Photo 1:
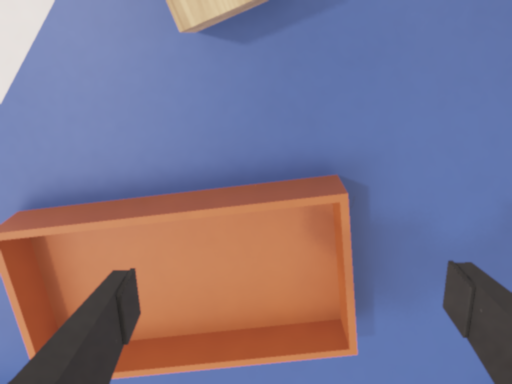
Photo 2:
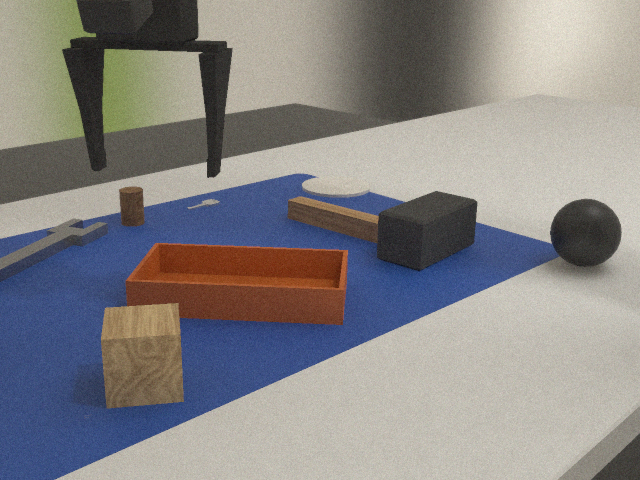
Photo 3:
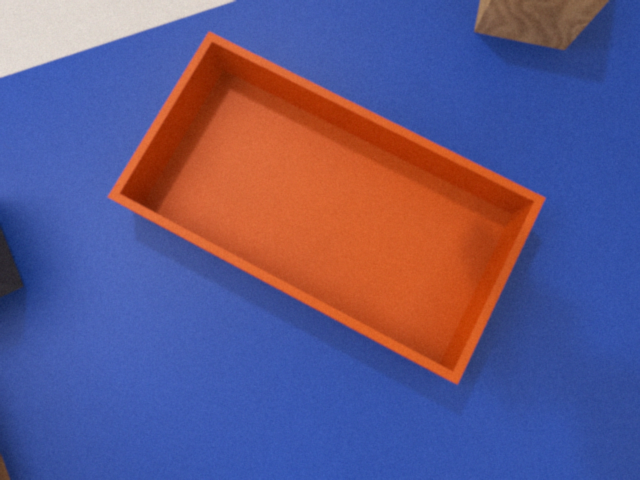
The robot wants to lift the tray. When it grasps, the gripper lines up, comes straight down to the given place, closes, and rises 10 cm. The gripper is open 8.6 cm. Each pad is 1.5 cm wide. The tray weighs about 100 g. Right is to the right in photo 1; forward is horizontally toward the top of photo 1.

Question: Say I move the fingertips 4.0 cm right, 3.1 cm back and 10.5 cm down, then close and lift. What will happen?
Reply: It's held firmly, and lifts cleanly.

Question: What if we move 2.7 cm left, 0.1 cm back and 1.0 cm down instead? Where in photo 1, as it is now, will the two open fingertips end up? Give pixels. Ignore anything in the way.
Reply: (59, 274) and (343, 268)

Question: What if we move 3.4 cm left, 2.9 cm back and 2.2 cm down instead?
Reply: (63, 331) and (310, 326)
